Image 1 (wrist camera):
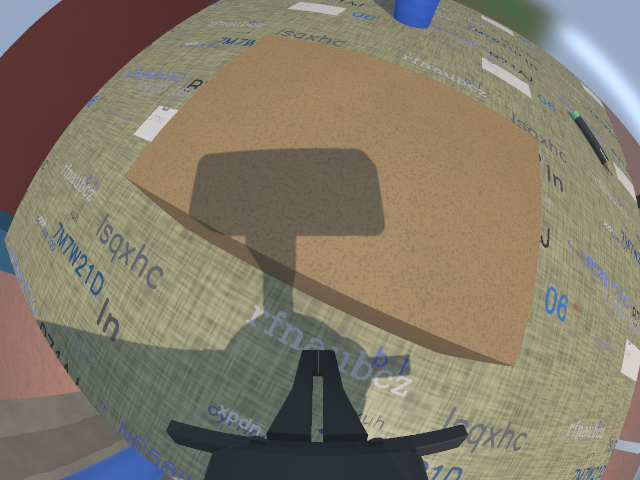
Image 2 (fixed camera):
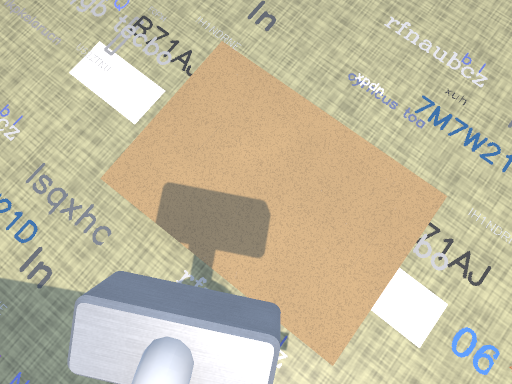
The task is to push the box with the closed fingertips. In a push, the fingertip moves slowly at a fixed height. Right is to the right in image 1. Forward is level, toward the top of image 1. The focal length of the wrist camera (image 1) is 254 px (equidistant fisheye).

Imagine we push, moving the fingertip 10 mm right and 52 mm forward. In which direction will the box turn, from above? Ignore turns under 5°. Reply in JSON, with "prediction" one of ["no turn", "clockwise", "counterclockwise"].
{"prediction": "no turn"}

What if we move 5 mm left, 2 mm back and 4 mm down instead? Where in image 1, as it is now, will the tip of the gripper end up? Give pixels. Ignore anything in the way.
(307, 355)

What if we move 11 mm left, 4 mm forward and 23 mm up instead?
(290, 348)

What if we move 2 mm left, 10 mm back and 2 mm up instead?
(314, 372)

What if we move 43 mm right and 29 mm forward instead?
(403, 291)
